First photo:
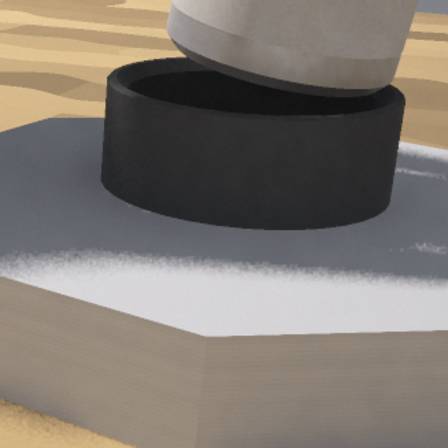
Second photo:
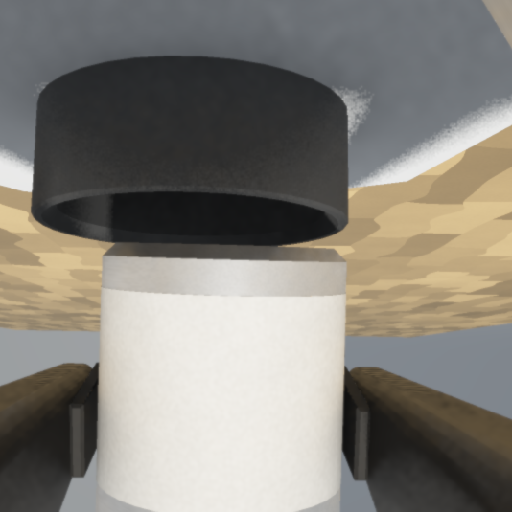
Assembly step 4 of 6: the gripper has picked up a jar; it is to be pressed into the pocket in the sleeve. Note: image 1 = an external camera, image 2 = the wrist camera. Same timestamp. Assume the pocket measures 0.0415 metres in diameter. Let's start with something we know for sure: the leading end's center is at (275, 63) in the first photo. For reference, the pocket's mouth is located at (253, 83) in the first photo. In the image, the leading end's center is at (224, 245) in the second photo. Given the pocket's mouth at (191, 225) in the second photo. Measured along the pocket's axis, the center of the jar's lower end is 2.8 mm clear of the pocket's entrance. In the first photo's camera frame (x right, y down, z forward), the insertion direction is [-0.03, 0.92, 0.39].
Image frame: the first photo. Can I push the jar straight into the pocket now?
No. Tilt the jar's tail end 8° left and 3° away from the camera, pivoting on its leading end. Shift the jar 3.2 mm left and 4.7 mm toward the camera. Then slide it straight in.
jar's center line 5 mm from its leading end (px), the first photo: (283, 33)
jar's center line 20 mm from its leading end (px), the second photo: (221, 371)
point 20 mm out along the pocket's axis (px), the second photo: (187, 354)
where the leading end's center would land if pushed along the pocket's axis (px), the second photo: (225, 228)
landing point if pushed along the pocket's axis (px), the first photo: (273, 79)
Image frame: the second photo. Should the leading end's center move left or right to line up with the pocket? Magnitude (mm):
5.3 mm left
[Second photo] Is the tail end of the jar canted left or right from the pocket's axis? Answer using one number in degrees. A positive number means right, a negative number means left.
0
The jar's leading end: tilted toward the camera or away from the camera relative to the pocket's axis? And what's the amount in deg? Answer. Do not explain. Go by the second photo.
9° toward
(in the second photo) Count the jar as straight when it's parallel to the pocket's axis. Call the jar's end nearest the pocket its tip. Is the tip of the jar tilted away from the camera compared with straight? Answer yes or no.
no
